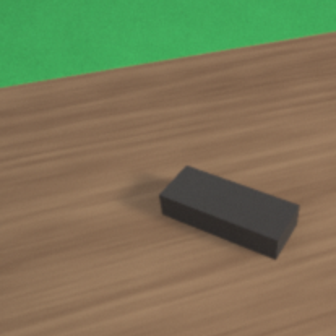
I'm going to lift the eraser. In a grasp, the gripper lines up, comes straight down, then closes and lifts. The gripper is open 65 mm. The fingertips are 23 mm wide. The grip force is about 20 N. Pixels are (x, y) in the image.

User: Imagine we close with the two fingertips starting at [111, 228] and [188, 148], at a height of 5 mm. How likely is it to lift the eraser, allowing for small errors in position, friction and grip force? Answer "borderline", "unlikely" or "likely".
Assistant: borderline
